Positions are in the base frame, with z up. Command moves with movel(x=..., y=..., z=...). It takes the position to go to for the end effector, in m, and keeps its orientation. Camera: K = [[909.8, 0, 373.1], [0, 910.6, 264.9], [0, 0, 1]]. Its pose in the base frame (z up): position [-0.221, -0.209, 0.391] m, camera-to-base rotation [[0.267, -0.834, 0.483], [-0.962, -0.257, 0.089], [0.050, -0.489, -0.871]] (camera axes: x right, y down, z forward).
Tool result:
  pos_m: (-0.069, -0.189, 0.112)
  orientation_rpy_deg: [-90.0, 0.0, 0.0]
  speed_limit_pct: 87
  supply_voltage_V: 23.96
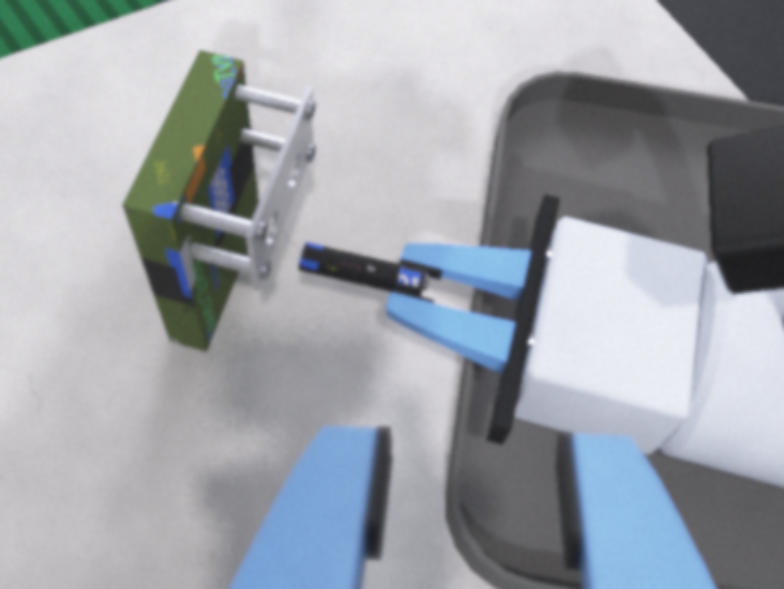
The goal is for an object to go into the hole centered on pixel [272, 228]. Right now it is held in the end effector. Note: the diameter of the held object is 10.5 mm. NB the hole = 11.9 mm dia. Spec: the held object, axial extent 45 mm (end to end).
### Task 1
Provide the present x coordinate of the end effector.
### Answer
-0.069

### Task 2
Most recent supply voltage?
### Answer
23.96 V
